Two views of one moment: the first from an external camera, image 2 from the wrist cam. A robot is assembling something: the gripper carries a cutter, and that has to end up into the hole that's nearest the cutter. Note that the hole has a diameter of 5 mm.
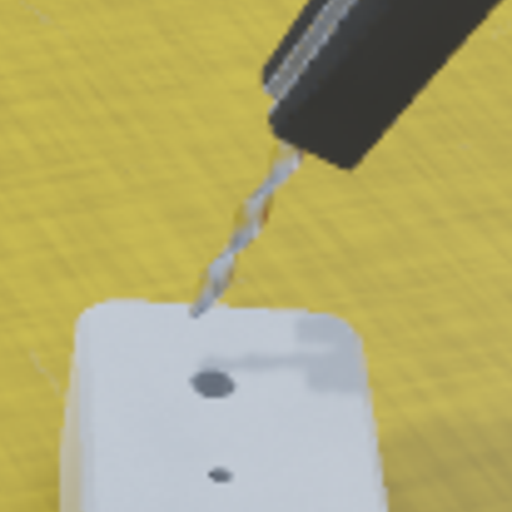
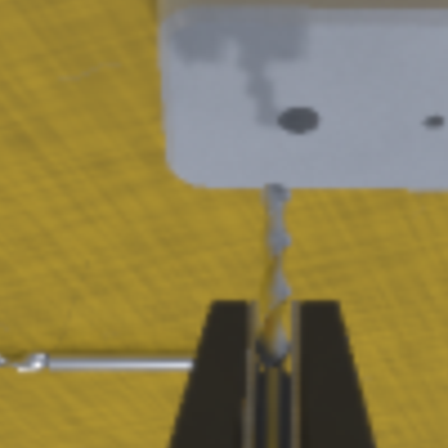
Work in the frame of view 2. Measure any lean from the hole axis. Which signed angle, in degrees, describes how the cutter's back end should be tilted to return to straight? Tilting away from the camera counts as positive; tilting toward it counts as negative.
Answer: +18°
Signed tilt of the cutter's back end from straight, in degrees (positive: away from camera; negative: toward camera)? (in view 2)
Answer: -18°
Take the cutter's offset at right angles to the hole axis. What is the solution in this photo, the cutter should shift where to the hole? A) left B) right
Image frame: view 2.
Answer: B
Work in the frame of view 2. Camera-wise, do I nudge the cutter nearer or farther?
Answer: nearer
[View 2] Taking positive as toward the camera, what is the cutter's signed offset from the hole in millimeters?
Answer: -2.6 mm
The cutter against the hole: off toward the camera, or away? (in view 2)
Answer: away
